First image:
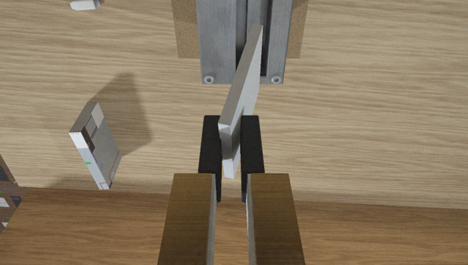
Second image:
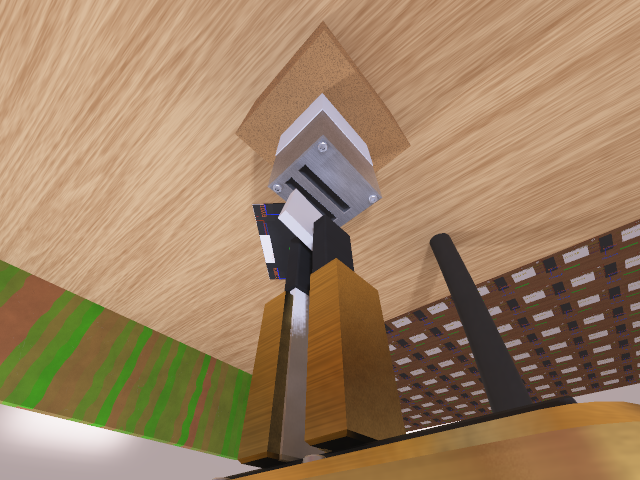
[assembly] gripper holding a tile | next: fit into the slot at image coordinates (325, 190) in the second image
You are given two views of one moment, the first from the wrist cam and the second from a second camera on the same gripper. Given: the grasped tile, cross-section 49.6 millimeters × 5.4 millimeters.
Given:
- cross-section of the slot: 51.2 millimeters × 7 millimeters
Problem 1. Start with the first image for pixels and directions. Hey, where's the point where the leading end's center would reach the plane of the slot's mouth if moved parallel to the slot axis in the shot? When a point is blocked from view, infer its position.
(253, 41)

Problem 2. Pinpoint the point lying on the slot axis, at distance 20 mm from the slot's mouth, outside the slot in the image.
(242, 56)

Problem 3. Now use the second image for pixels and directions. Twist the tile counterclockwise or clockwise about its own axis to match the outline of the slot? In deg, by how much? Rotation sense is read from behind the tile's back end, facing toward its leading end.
0°

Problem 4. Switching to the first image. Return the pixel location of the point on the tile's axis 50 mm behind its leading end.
(234, 130)

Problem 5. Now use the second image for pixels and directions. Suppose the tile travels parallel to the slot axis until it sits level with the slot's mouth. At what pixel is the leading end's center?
(318, 196)

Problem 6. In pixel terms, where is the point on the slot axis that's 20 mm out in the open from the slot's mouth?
(326, 205)

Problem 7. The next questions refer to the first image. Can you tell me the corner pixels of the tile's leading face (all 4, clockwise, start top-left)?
(252, 23), (263, 25), (259, 90), (250, 88)

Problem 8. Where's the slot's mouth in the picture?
(241, 41)

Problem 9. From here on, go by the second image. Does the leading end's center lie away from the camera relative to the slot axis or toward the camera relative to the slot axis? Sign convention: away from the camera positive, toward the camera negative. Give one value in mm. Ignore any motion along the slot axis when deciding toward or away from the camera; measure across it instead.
5.5

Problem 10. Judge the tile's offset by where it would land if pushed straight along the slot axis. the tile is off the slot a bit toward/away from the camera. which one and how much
away, 5.5 mm

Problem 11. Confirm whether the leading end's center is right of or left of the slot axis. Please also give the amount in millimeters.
left, 5.9 mm

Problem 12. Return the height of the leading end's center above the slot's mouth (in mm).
25.4 mm

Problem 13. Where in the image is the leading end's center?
(318, 216)

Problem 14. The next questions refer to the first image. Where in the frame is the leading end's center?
(256, 60)

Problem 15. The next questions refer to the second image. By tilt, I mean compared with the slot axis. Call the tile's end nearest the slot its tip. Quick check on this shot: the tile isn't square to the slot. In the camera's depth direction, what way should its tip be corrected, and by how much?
Toward the camera, 21°

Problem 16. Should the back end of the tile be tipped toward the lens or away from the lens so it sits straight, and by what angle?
Away from the lens, 21°

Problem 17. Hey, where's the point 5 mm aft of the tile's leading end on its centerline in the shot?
(318, 218)

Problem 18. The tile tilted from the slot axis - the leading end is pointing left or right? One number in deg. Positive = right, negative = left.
-1
